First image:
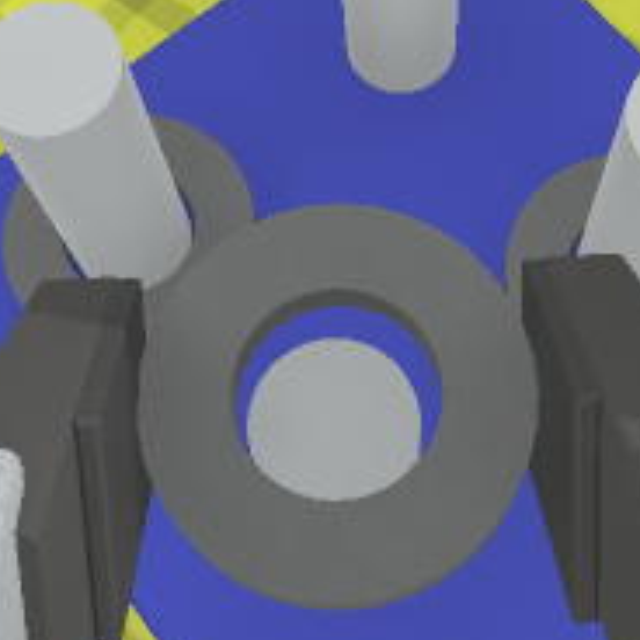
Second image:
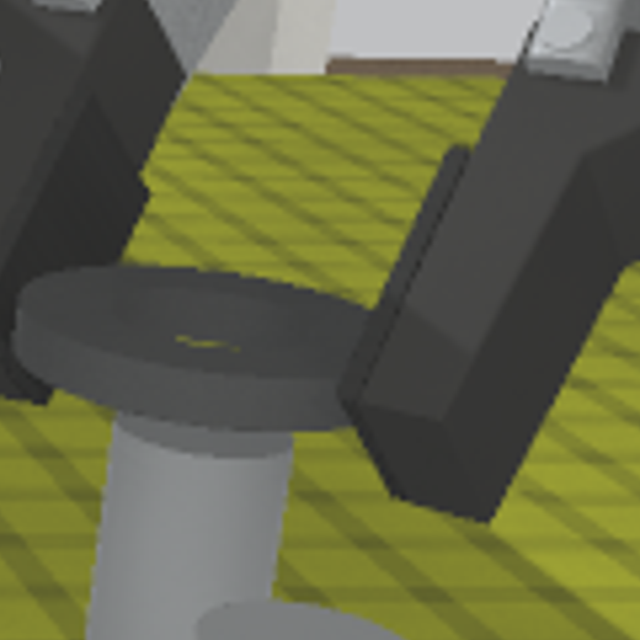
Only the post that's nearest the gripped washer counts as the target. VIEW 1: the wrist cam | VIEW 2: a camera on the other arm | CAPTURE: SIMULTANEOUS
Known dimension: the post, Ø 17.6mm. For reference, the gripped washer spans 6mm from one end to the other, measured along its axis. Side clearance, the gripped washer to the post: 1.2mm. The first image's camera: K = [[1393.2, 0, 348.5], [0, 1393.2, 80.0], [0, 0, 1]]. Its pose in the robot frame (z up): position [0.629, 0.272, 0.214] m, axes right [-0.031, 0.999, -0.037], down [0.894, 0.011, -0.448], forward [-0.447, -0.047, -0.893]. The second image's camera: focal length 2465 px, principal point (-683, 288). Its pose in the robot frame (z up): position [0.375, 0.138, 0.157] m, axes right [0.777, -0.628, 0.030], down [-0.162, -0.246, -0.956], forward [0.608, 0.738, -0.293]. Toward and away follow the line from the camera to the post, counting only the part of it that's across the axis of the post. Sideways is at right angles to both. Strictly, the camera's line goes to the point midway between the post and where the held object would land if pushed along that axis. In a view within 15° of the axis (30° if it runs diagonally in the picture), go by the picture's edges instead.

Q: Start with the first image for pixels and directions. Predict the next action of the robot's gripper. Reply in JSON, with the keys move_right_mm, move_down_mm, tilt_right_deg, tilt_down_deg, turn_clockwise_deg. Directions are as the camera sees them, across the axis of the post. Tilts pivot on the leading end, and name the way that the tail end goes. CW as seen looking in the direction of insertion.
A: {"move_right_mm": -0.8, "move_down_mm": 0.3, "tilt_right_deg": 0, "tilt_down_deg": 0, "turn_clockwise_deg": 0}
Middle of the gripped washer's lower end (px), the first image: (339, 405)
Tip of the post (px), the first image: (333, 423)
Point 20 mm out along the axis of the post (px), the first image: (323, 372)
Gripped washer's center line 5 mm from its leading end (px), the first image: (336, 392)
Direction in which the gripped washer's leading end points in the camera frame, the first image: [0.04, 0.45, 0.89]
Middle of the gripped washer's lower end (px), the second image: (203, 369)
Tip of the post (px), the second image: (203, 428)
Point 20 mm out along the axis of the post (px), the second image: (230, 241)
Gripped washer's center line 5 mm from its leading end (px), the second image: (209, 323)
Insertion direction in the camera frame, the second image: [-0.03, 0.96, 0.29]
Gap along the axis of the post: 6.2 mm
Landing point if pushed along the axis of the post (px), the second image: (194, 426)
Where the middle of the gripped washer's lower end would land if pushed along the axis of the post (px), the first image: (341, 419)
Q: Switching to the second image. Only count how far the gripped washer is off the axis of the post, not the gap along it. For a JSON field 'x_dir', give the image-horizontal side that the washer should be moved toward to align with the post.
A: right
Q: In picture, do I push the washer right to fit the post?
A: Yes
